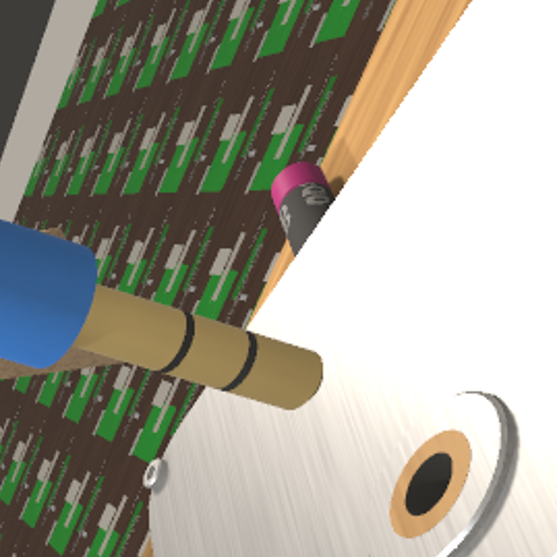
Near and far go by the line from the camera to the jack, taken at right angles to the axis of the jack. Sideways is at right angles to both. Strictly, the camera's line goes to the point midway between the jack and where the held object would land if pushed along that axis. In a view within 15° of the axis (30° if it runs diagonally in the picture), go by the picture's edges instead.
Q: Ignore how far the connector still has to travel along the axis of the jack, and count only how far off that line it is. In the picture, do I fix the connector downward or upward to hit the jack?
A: Fix it downward in the picture.

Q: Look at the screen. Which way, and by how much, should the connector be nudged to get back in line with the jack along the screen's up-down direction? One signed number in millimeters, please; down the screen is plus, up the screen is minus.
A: +6.0 mm

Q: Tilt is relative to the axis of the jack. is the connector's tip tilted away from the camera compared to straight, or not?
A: yes

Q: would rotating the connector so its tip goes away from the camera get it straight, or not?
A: no

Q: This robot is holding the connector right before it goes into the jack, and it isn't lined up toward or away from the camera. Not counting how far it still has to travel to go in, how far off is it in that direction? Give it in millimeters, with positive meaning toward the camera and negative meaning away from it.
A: -2.8 mm

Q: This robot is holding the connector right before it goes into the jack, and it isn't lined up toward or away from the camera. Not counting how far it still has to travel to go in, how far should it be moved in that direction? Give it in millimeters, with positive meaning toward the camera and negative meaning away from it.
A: +2.8 mm
